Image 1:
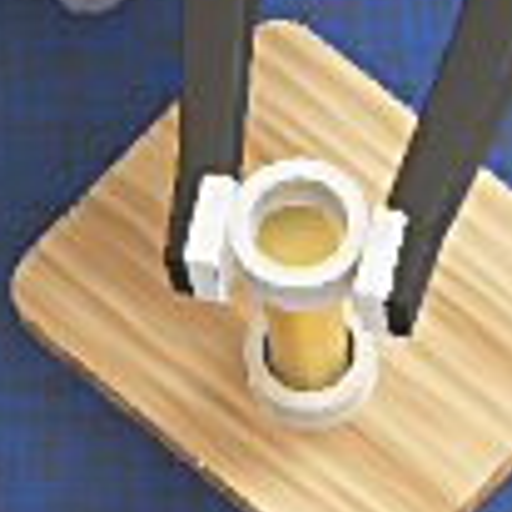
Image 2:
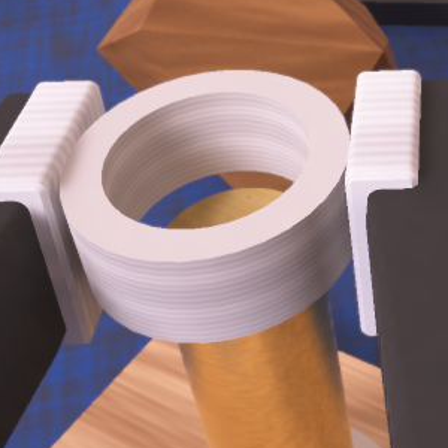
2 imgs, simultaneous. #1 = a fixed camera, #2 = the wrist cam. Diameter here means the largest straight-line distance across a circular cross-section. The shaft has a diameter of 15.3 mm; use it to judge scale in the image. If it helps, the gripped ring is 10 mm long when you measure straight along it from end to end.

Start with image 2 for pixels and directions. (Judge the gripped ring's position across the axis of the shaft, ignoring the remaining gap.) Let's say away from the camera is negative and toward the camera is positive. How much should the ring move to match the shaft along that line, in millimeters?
+1.1 mm
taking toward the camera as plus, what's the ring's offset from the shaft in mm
-1.1 mm
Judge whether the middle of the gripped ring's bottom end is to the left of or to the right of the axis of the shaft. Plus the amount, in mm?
left, 0.8 mm
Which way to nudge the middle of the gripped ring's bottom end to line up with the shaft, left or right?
right
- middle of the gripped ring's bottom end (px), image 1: [301, 248]
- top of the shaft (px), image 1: [296, 243]
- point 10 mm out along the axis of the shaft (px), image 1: [293, 218]
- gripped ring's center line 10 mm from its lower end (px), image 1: [298, 223]
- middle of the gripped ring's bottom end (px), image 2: [226, 236]
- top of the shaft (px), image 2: [237, 243]
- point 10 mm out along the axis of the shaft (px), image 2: [218, 163]
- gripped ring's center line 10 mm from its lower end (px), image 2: [207, 156]
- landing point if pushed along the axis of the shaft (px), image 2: [226, 237]
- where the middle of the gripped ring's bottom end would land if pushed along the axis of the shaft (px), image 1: [301, 248]
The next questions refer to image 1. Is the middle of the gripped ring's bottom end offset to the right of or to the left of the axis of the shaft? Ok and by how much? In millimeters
right, 0.8 mm
